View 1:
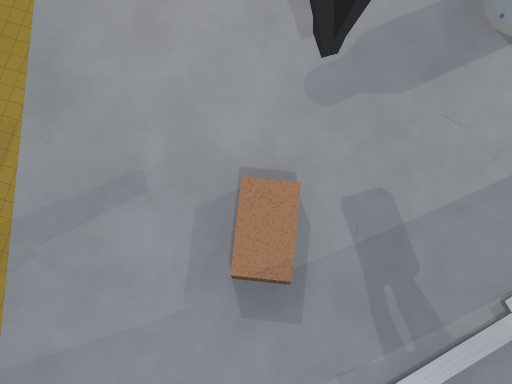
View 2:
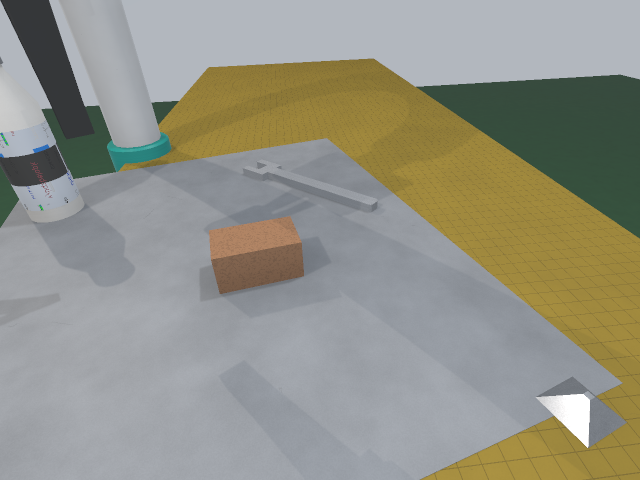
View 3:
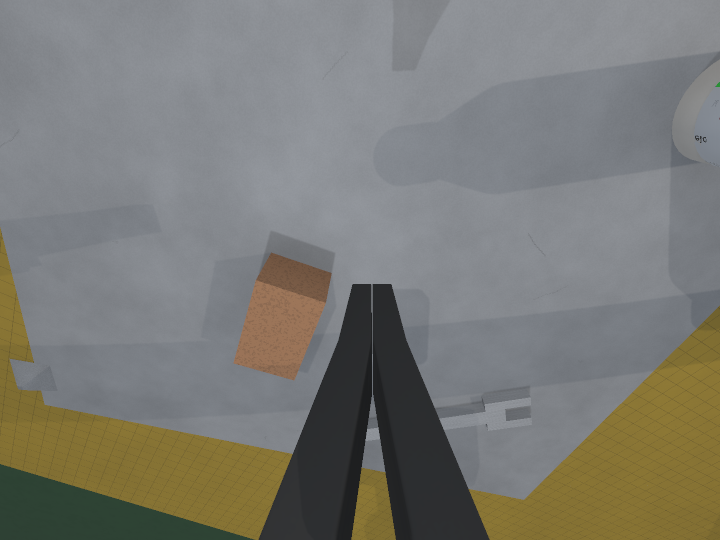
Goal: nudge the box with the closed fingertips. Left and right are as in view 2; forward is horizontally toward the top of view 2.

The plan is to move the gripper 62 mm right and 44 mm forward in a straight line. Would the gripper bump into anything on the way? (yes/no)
no
